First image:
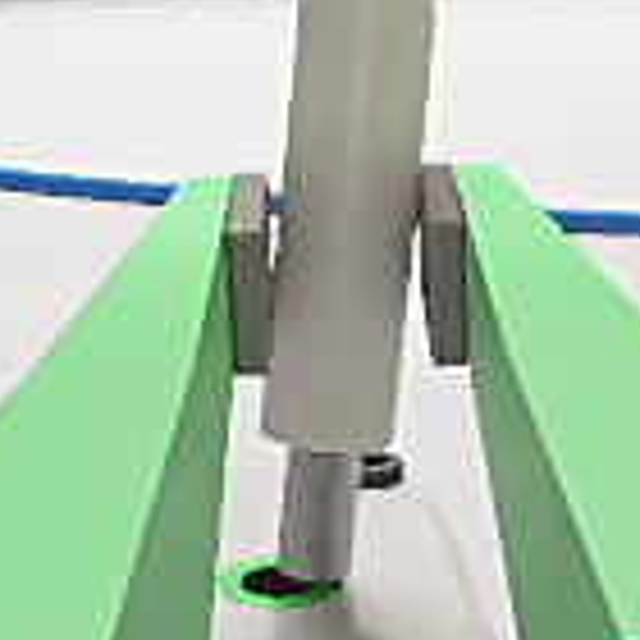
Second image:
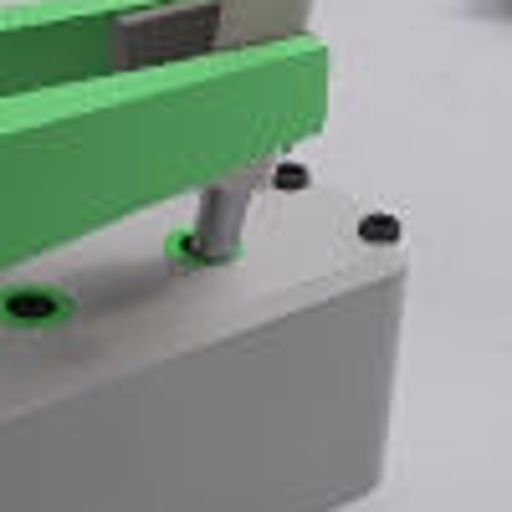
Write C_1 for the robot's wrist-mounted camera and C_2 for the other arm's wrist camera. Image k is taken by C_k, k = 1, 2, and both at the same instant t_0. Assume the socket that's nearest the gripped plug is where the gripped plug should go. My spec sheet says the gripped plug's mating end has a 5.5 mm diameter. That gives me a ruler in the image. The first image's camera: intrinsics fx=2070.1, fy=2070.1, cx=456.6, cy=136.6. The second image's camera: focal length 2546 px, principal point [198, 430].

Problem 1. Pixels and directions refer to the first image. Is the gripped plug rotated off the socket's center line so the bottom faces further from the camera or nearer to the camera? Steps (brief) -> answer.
If it were straight, the gripped plug would be seen about 66° from end-on
It's seen about 70° from end-on
Its top leans 70 - 66 = 4° further from the camera, so its bottom points nearer to the camera
Answer: Nearer
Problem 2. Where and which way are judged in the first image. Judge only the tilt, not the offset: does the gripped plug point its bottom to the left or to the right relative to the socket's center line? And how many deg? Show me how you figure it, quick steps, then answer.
Bottom at [312, 578]
30 mm back along its center line: [351, 177]
If it were straight, that would be at [308, 182]
The difference has a component of 43.5 px to the right
At about 14.08 px/mm, that's 43.5 / 14.08 = 3.1 mm
Its top leans asin(3.1 / 30) = 6° that way, so its bottom points to the left
Answer: Left, 6°
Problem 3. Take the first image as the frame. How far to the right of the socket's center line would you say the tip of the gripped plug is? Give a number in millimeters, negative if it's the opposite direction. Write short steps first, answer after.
Bottom at [312, 578], socket at [279, 581]
Gap along the axis ≈ 0.4 mm
Pushed straight in, it lands at [312, 583]
Its miss has a component of 32.9 px to the right
Scale that way ≈ 13.61 px/mm
Offset = 32.9 / 13.61 = 2.4 mm
Answer: 2.4
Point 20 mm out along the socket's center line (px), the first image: [276, 321]
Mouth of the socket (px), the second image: [203, 245]
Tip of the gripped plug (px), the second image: [212, 252]
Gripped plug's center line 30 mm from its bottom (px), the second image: [265, 19]
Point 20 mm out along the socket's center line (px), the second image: [215, 88]
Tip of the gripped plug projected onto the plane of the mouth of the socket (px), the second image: [212, 255]
